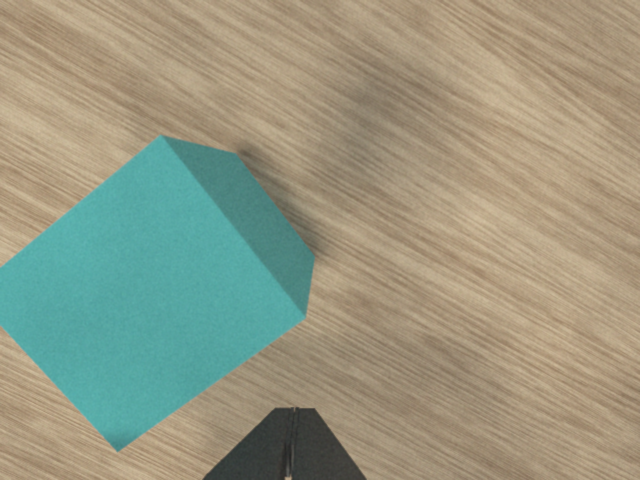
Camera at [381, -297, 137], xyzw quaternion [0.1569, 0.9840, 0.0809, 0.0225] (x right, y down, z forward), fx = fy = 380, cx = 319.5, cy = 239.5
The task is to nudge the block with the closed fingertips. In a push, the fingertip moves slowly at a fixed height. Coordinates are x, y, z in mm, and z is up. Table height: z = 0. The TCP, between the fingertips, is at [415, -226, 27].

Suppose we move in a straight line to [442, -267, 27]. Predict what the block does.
It slides, and turns clockwise by about 35° (seen from above).

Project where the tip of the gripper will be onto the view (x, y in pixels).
[172, 331]

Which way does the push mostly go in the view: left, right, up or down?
left
